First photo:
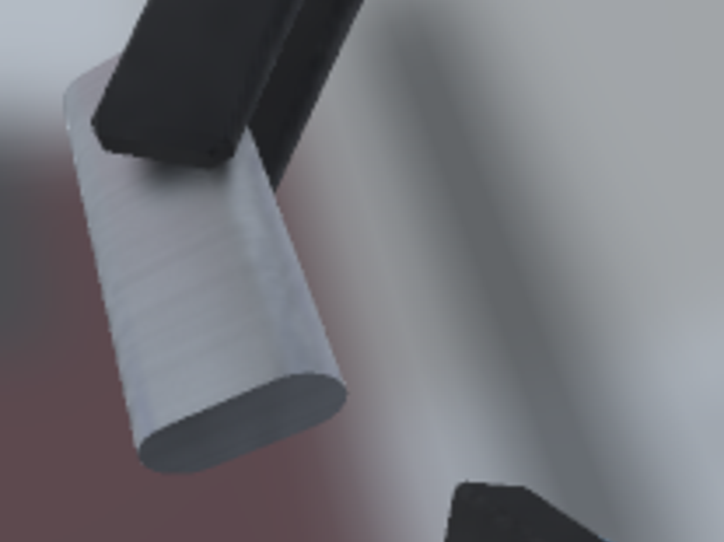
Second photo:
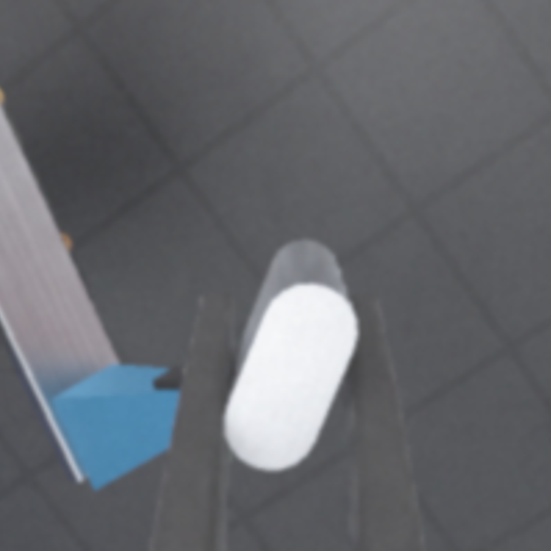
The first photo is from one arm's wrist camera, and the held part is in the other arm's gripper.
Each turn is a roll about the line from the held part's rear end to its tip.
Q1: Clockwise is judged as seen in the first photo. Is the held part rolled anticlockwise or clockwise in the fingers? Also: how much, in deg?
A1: 21 deg anticlockwise
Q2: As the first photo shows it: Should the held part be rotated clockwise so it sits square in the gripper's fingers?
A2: Yes
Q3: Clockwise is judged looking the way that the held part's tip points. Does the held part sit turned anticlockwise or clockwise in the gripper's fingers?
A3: Clockwise
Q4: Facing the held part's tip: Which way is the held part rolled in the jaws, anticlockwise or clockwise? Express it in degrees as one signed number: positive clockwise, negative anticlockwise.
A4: -21
